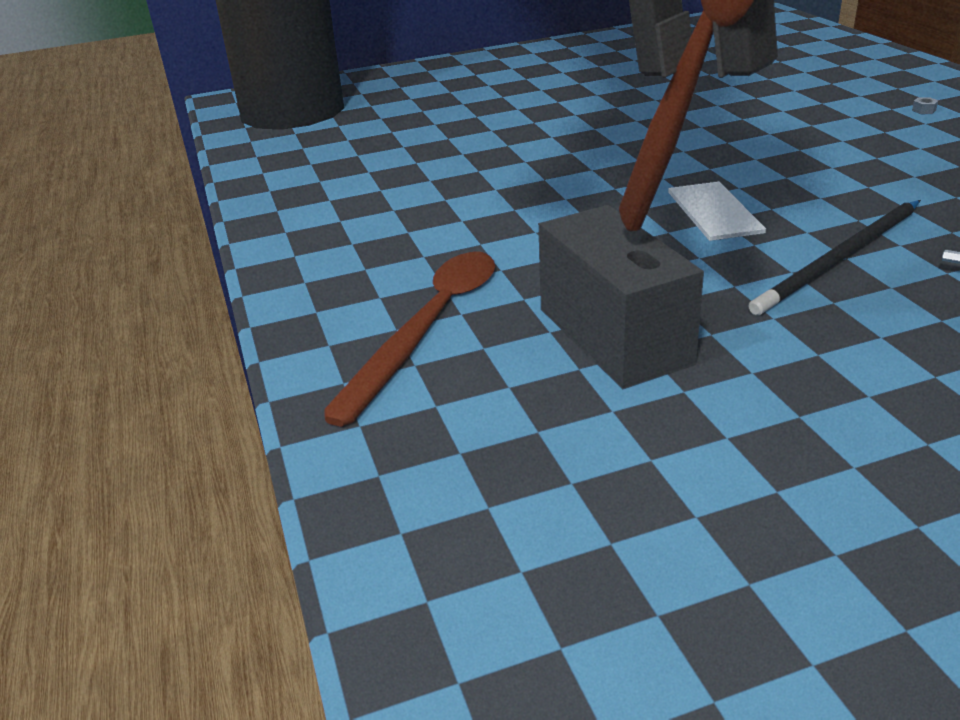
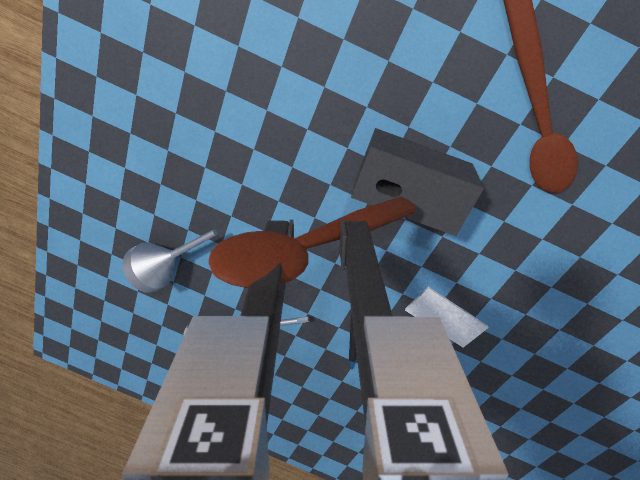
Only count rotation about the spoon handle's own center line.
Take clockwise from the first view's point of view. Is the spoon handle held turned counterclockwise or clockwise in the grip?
clockwise
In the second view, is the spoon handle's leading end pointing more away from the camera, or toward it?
away
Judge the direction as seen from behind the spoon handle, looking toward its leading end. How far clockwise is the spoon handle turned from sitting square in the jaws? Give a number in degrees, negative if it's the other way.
25.5
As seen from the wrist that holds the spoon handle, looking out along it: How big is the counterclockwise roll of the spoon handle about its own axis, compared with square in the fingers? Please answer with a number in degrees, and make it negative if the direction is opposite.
-25.5
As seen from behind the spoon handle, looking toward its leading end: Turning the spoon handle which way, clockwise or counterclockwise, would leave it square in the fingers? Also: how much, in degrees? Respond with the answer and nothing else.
25.5 degrees counterclockwise
